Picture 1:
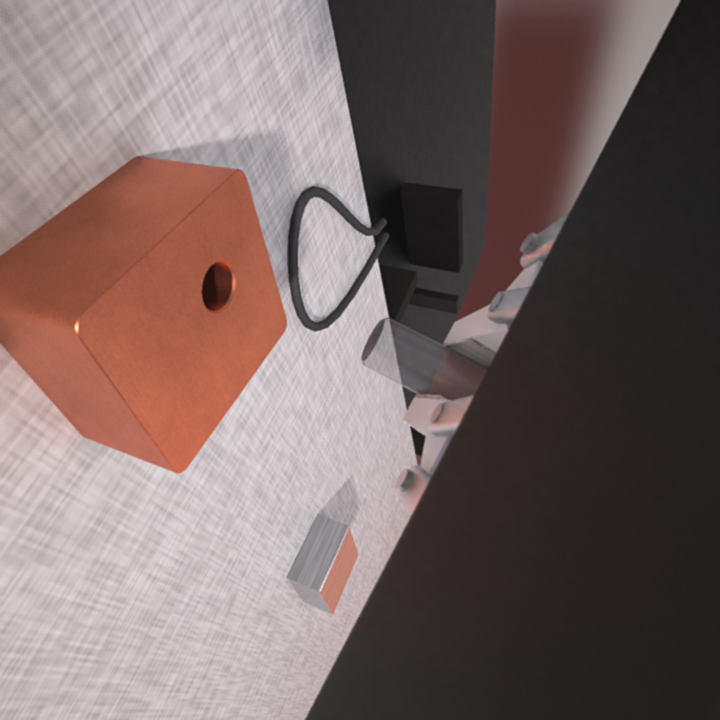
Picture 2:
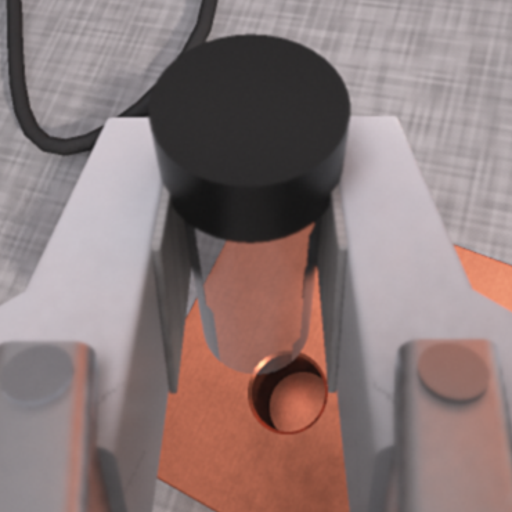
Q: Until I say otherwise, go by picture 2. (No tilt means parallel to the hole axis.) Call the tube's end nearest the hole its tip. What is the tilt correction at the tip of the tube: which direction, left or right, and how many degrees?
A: Right, 11.1°
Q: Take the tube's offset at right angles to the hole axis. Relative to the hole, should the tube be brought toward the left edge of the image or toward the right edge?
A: It should be brought toward the left edge.
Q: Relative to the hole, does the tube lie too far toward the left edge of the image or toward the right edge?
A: It lies too far toward the right edge.
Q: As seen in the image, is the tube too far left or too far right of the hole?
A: Too far right
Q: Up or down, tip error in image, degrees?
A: Down 10.0°
